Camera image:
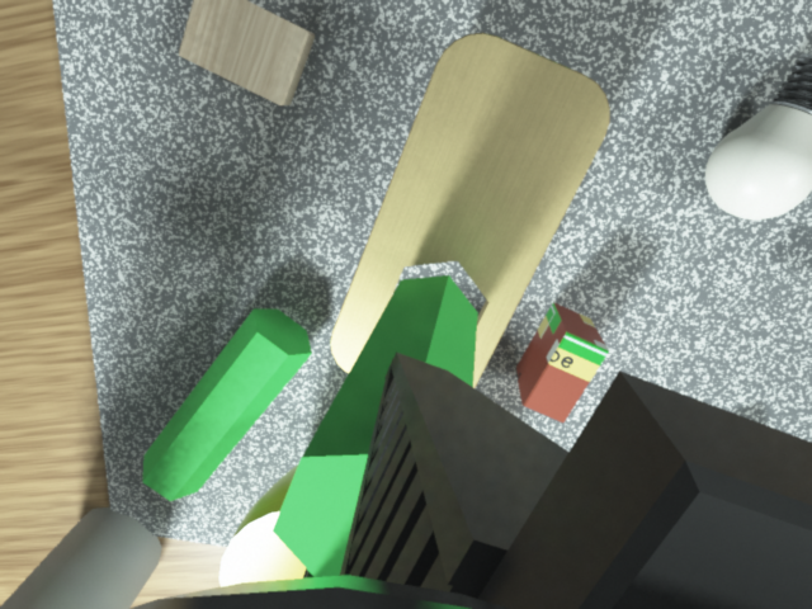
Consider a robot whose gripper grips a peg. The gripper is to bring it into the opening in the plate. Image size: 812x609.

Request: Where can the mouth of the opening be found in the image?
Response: (436, 307)
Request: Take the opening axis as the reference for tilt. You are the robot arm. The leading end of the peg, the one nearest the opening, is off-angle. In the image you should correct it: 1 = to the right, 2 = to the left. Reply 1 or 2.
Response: 2
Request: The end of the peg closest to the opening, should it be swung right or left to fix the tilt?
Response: It should be swung left.
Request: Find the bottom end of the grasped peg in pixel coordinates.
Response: (429, 317)
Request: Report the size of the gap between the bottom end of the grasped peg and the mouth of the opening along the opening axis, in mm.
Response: 10.8
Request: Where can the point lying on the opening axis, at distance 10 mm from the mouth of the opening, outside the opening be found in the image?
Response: (434, 318)
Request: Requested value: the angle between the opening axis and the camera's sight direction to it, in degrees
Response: 20
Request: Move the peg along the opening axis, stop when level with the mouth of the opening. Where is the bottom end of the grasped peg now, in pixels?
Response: (431, 305)
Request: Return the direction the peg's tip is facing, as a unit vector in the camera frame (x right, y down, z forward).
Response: [0.14, -0.31, 0.94]
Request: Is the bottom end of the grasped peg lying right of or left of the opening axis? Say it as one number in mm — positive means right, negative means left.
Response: -1.6
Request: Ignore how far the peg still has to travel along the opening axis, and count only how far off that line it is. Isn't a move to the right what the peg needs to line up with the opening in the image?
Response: Yes
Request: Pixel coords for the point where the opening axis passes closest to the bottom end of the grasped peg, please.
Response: (434, 318)
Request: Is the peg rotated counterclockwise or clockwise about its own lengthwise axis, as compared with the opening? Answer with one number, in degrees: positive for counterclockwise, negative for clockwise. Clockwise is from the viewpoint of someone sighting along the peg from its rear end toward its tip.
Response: 0
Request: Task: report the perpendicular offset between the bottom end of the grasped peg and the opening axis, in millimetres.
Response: 1.7
